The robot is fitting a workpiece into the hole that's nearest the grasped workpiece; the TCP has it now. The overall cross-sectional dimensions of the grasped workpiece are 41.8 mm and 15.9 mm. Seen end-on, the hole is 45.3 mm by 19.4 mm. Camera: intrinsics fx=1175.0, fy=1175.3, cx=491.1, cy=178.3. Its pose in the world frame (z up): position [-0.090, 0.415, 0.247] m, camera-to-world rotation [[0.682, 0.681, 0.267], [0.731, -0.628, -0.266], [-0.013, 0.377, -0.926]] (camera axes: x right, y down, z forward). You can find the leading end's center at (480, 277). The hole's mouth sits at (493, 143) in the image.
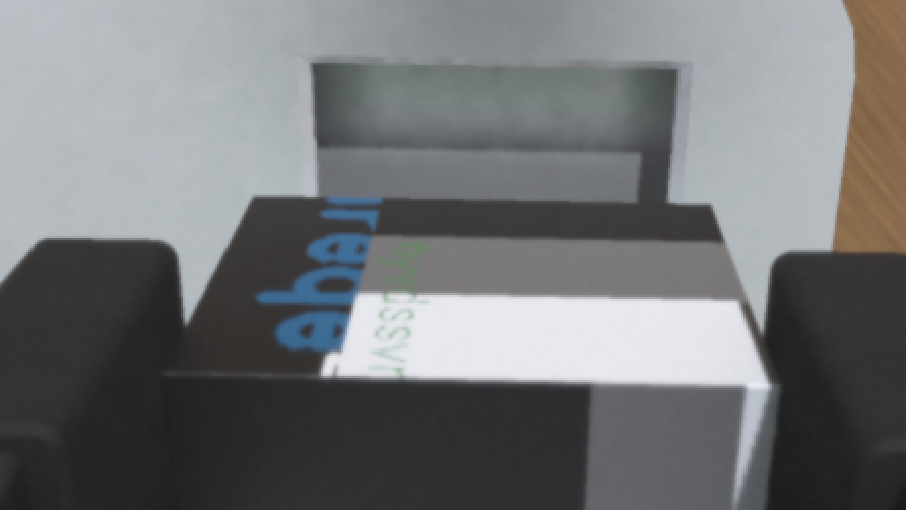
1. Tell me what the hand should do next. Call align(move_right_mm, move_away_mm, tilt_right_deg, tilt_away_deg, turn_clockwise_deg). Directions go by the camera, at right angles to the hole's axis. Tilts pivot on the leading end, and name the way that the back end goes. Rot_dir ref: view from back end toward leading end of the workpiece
align(0.8, 0.8, 0, 0, 0)
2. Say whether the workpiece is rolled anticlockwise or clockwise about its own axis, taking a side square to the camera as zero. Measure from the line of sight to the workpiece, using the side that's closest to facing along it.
Anticlockwise
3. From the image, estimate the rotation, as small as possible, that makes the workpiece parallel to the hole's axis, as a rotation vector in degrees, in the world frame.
[0, 0, 0]
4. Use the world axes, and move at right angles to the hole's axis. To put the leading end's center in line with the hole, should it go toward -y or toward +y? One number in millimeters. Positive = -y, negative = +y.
0.0
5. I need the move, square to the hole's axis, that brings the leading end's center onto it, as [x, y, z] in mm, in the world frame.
[1.1, 0.0, 0.0]
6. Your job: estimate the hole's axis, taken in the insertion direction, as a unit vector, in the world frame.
[0.00, 0.00, -1.00]
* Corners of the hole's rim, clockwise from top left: (308, 65), (681, 72), (670, 218), (315, 212)
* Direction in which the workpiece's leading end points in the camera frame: [0.02, -0.38, 0.92]
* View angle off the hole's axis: 20 degrees
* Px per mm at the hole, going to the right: 8.0
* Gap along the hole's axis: 38.1 mm
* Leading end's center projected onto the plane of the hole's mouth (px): (487, 137)
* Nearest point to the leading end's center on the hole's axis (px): (488, 285)
